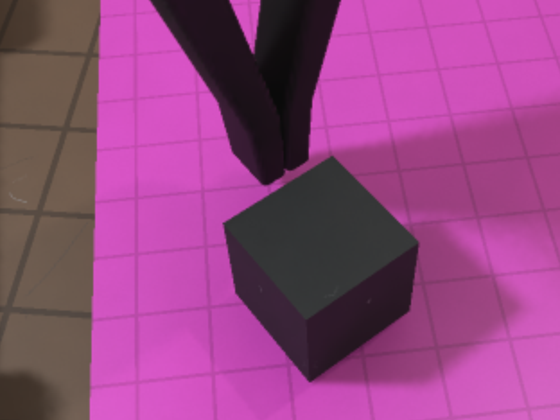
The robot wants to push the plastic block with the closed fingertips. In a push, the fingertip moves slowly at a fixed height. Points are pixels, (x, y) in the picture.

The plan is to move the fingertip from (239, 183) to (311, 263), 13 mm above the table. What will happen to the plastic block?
It slides along with almost no turn.
